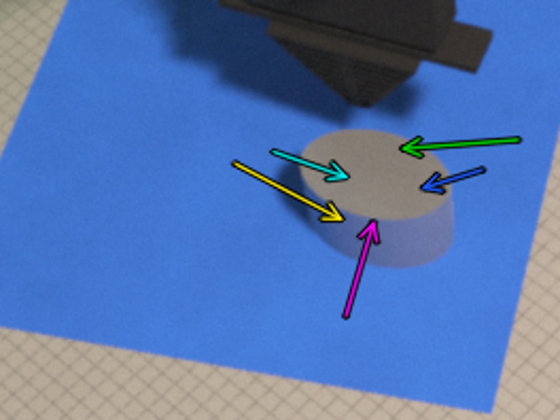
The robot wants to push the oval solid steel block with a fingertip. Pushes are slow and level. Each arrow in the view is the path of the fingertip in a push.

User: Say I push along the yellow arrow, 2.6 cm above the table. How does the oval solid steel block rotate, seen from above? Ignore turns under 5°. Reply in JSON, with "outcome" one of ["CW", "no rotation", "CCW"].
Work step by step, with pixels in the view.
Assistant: The push goes from (234, 163) to (340, 219).
In the view, it goes mostly right.
The center of mass is at (378, 198). Projected to the push's height, it's at (377, 192).
The push's line passes below the center of mass.
Pushing right, below the center of mass, turns it counterclockwise.
Answer: {"outcome": "CCW"}
